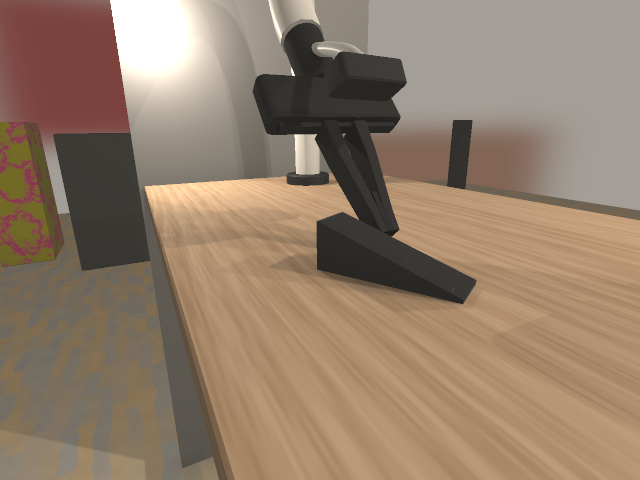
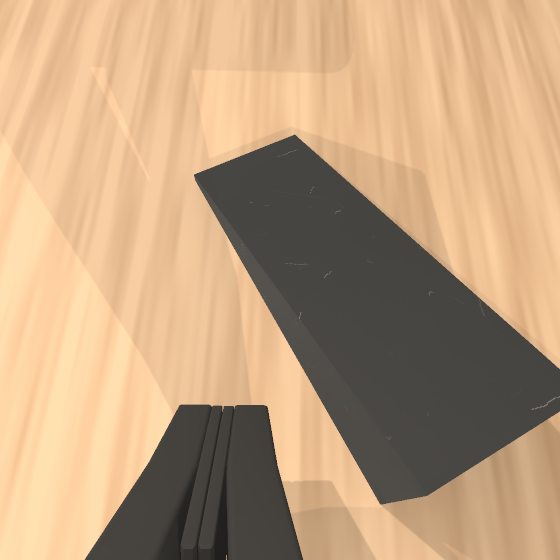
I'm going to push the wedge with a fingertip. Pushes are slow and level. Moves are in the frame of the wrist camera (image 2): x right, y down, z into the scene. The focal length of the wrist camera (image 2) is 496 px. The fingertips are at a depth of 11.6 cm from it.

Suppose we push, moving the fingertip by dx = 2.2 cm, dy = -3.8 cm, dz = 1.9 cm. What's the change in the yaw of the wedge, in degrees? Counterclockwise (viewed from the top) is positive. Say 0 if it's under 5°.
-22

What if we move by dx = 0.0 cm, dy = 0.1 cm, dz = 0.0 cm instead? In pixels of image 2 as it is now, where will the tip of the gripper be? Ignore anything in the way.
(223, 450)

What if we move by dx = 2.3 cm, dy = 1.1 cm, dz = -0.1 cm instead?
(320, 496)
